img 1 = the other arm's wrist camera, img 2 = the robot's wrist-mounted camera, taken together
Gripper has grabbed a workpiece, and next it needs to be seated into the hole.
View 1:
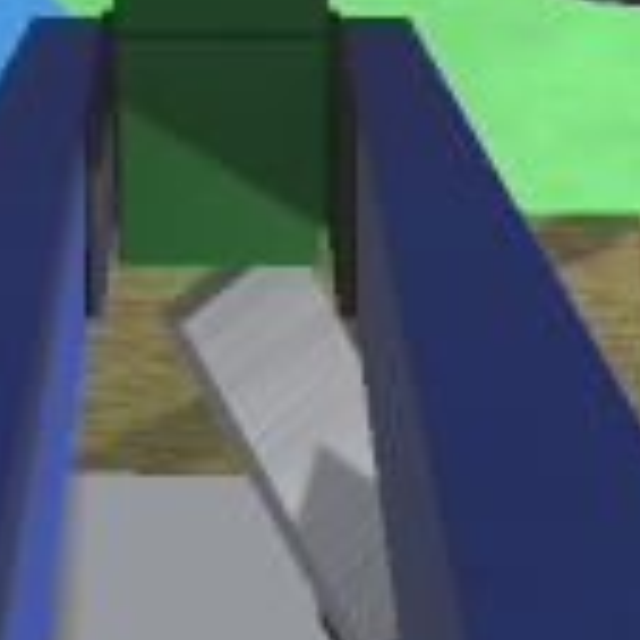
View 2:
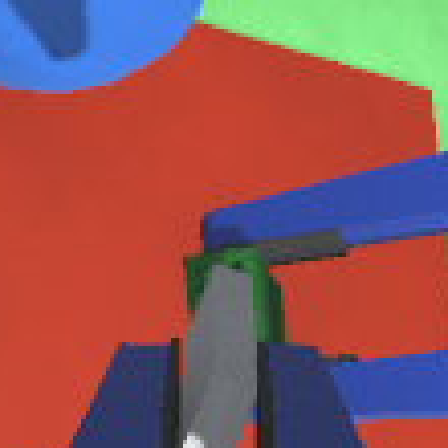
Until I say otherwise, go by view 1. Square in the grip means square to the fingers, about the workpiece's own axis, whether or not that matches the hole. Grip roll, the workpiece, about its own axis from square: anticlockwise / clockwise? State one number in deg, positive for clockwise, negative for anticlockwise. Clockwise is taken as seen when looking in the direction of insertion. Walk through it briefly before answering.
Across its tip, its midline runs from (168, 318) to (277, 233)
Square in the fingers, that would run from (162, 311) to (285, 238)
So it's rolled about 20° clockwise
Final answer: 20
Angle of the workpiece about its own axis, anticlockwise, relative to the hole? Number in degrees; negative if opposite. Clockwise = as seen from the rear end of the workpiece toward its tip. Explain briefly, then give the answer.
Across its tip, its midline runs from (168, 318) to (277, 233)
Matched to the hole, that would run from (162, 307) to (286, 242)
So it's rolled about 30° clockwise
Final answer: -30
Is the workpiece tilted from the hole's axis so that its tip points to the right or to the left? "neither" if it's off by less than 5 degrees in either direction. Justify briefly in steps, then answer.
Tip at (224, 275)
20 mm back along its center line: (338, 478)
If it were straight, that would be at (224, 492)
The difference has a component of 113.0 px to the right
At about 11.76 px/mm, that's 113.0 / 11.76 = 9.6 mm
Its rear end leans asin(9.6 / 20) = 29° that way, so its tip points to the left
Final answer: left
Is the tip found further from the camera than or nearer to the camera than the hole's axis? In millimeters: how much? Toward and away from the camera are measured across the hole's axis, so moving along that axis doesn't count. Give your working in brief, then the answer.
View 1: tip at (224, 275), hole at (220, 237)
View 2: tip at (218, 306), hole at (224, 307)
Let g be the gap along the axis, d the offset away from view 1's camera, and s the offset to the right in view 1
s ≈ 0.3 mm
In view 1 it looks 3.0 mm out along the axis: 0.89 g - 0.45 d = 3.0
In view 2 it looks 0.7 mm out along the axis: 0.21 g + 0.65 d - 0.73 s = 0.7
Solving: g = 3.5 mm, d = 0.3 mm
Final answer: further, 0.3 mm
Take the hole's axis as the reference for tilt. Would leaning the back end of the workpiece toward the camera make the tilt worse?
Yes
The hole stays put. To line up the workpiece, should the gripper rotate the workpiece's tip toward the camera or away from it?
Rotate the tip 6° toward the camera.
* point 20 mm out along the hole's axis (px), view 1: (220, 456)
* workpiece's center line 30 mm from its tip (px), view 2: (217, 394)
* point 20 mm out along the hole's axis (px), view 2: (199, 285)
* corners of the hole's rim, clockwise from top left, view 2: (197, 266), (241, 260), (251, 349), (206, 355)
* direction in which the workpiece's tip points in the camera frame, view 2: [0.02, -0.16, 0.99]
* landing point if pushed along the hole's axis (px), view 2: (222, 309)
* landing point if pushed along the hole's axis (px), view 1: (224, 235)
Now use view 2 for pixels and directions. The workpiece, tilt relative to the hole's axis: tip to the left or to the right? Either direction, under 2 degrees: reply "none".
left
